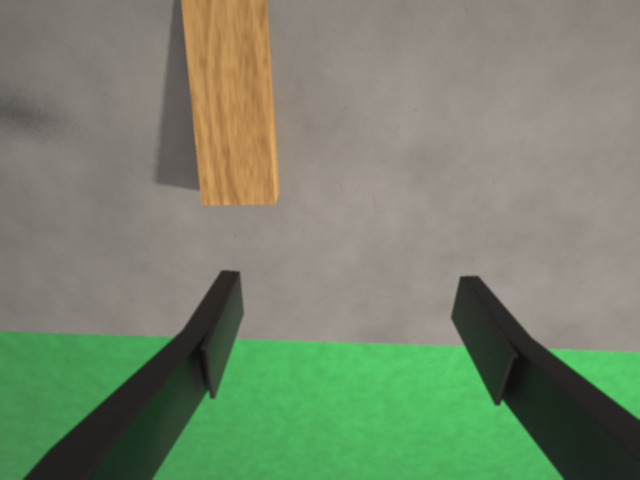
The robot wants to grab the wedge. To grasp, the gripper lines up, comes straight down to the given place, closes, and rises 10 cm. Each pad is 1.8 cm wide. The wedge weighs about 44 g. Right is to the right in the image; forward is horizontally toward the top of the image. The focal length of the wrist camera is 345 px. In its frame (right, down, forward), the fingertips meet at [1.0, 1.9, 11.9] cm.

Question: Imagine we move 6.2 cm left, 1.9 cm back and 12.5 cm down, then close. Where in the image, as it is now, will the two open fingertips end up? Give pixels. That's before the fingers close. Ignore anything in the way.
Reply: [195, 210] and [299, 213]

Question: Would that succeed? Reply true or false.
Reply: false

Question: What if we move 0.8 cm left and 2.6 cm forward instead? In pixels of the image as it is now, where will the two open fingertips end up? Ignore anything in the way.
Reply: [210, 222] and [444, 227]

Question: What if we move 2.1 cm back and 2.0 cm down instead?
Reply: [257, 306] and [430, 310]

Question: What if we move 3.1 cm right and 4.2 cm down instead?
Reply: [331, 240] and [493, 243]

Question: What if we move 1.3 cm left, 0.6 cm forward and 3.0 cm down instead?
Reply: [226, 239] and [402, 243]

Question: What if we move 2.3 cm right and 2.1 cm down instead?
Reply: [312, 262] and [495, 266]

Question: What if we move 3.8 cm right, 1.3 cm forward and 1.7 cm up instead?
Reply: [358, 290] and [617, 296]

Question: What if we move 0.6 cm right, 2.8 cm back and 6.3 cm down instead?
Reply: [284, 269] and [418, 272]

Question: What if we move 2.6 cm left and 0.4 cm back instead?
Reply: [169, 301] and [377, 306]
